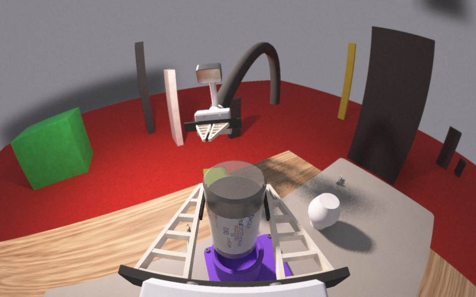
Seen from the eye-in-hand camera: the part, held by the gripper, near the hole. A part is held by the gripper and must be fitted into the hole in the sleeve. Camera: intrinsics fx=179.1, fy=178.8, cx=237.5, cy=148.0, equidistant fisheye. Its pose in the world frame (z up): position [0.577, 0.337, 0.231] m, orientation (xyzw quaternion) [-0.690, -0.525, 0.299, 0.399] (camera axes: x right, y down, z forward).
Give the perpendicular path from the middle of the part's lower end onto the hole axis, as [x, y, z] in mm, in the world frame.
[5.0, 2.1, 0.0]
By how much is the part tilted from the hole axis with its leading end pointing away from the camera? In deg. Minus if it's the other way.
1
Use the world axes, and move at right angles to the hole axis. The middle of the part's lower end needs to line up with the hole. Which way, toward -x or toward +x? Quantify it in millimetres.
+x, 5.0 mm
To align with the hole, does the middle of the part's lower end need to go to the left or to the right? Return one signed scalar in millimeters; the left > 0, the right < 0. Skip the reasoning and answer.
-3.3
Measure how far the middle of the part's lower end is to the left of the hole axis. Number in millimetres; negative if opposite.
3.3
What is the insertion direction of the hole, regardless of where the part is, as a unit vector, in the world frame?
[0.00, 0.00, -1.00]
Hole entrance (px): [237, 250]
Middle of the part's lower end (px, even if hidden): [234, 240]
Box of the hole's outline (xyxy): [216, 233, 258, 269]
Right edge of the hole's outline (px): [258, 250]
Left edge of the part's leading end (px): [214, 240]
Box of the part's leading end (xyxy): [214, 225, 253, 257]
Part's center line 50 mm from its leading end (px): [234, 210]
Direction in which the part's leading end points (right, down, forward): [-0.02, 0.85, 0.52]
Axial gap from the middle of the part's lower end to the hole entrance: 14.9 mm
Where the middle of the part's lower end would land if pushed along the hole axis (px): [234, 247]
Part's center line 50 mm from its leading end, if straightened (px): [233, 209]
